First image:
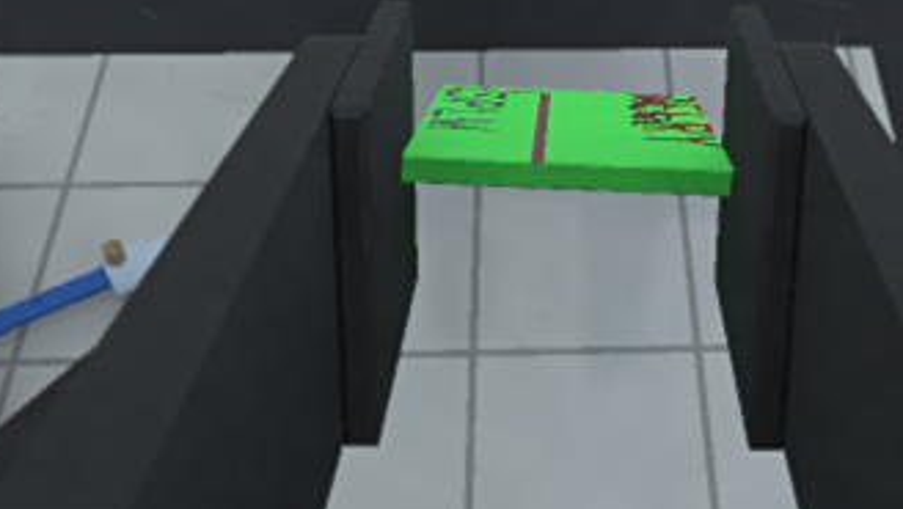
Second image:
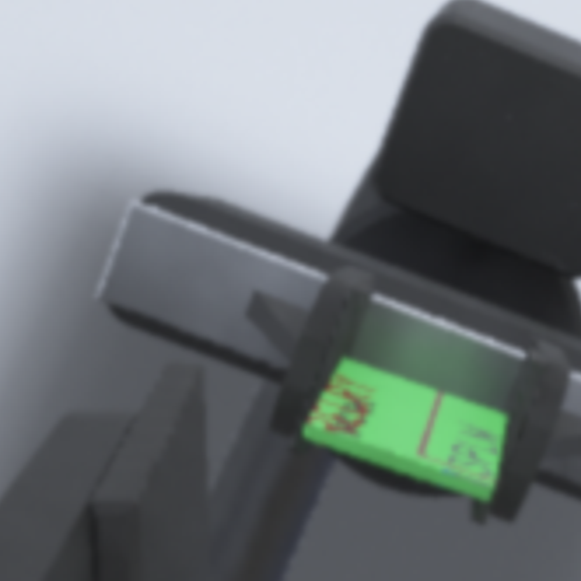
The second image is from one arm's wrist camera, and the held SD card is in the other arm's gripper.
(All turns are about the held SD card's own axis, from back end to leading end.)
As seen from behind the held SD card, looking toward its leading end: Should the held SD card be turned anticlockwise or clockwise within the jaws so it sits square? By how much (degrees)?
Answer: 1.9° anticlockwise
